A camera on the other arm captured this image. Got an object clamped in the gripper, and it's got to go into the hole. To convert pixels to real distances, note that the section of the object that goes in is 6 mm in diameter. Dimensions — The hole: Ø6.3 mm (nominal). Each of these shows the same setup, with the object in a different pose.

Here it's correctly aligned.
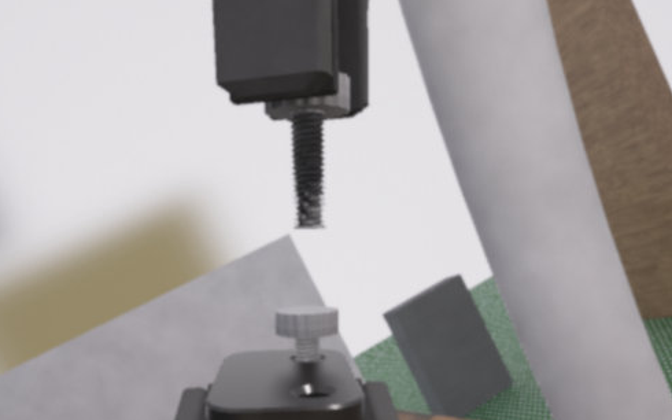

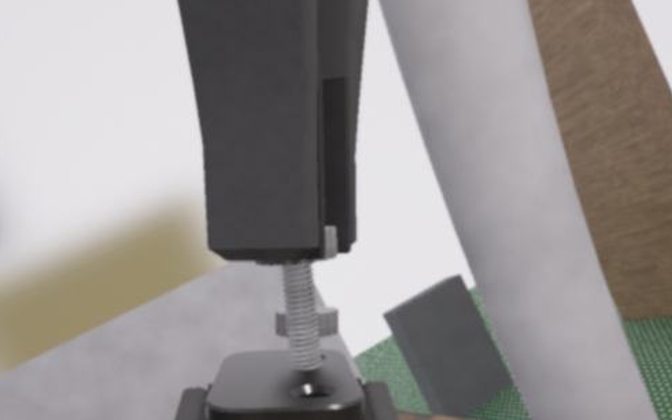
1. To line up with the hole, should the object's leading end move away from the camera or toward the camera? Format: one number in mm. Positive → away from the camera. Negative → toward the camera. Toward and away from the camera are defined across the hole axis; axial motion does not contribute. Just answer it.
-0.4
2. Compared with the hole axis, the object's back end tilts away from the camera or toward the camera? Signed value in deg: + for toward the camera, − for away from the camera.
2
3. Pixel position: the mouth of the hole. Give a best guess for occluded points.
(314, 391)
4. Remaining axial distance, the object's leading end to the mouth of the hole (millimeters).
4.5 mm

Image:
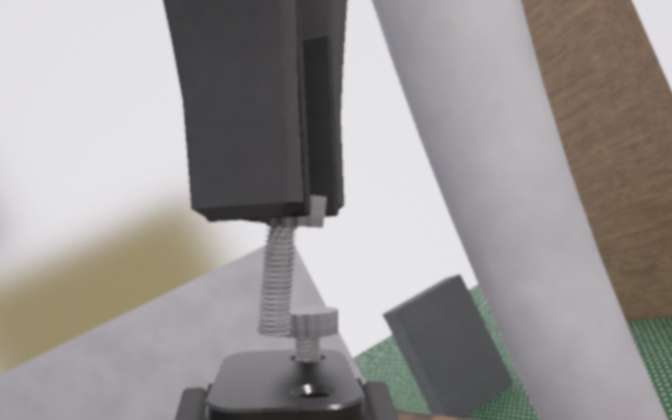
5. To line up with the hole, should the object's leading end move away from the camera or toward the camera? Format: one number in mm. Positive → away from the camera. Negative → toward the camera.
-0.3
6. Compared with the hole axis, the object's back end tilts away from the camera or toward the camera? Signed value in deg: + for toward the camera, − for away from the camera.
2
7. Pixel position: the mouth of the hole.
(314, 391)
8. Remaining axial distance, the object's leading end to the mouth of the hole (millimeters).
10.9 mm

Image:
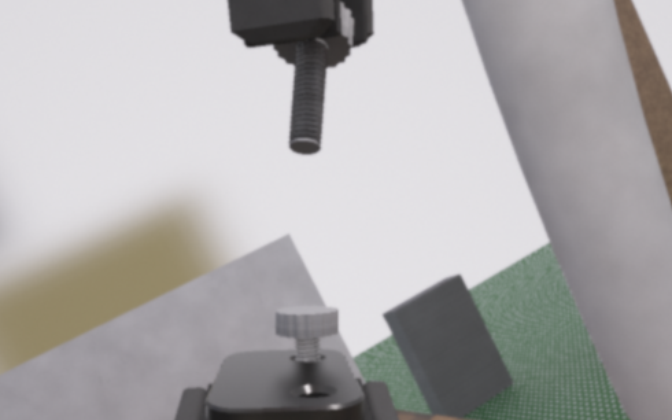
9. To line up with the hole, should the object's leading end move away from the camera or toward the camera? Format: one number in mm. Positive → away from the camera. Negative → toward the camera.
-3.6
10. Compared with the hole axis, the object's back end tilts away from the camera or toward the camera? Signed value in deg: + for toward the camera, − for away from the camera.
-18
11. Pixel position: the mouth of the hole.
(314, 391)
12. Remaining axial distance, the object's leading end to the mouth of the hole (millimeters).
43.0 mm

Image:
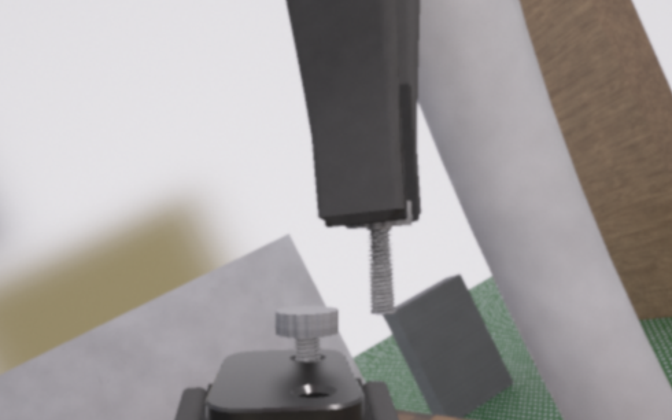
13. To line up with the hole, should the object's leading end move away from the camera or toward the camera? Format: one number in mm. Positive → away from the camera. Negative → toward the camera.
-30.8
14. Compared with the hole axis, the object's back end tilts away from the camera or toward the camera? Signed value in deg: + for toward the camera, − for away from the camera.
-1
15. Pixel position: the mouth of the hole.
(314, 391)
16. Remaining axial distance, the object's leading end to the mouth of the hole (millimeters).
9.5 mm

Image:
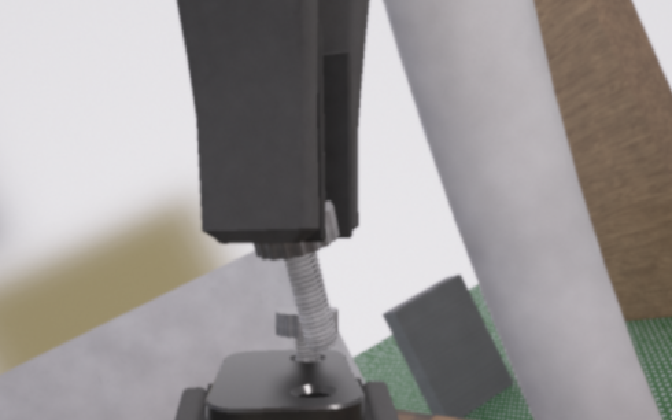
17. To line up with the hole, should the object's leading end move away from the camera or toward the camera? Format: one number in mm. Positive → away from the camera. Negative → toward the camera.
-1.5
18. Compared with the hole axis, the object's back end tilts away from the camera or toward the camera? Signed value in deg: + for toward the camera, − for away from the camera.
16
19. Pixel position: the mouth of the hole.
(314, 391)
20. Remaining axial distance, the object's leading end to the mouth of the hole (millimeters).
8.6 mm

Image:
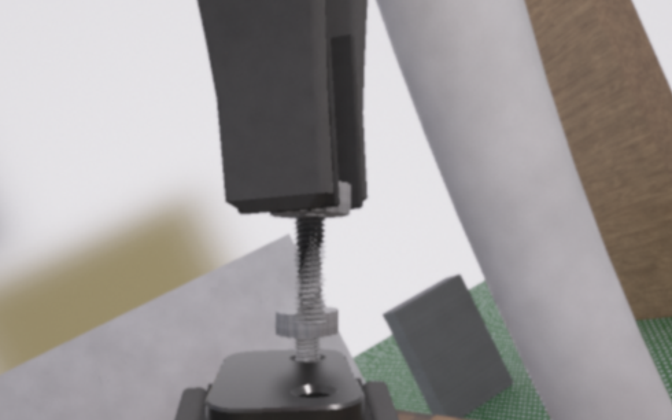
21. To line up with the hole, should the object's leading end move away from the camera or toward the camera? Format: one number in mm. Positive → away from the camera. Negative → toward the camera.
-1.8
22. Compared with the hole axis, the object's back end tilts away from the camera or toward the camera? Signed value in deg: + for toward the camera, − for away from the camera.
-5
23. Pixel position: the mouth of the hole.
(314, 391)
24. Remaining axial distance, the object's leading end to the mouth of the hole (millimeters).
12.2 mm

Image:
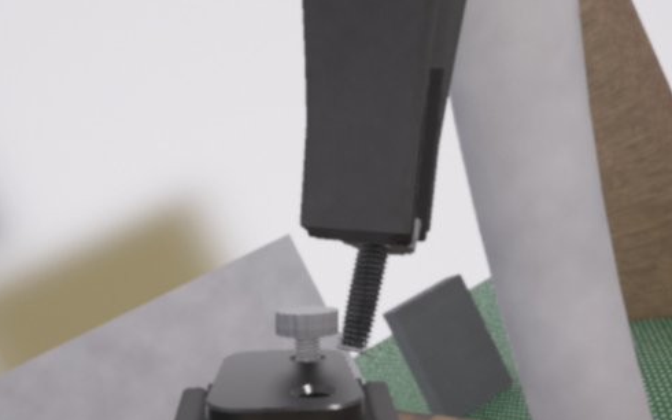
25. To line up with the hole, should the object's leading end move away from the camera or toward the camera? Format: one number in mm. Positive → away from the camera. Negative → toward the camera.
2.3
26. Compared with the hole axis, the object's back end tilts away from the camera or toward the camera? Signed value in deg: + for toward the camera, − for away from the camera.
-14
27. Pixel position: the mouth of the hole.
(314, 391)
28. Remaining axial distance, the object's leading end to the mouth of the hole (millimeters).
7.8 mm
